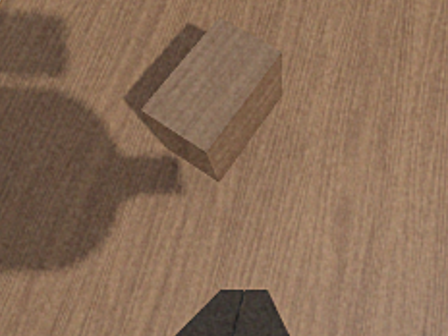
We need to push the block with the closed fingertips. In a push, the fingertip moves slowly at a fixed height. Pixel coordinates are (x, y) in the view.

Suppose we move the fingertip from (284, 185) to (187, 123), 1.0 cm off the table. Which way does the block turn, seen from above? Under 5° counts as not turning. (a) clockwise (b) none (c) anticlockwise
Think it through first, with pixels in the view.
In the view, it goes mostly left.
The center of mass is at (219, 102). Projected to the push's height, it's at (222, 113).
The push's line passes below the center of mass.
Pushing left, below the center of mass, turns it clockwise.
Answer: a
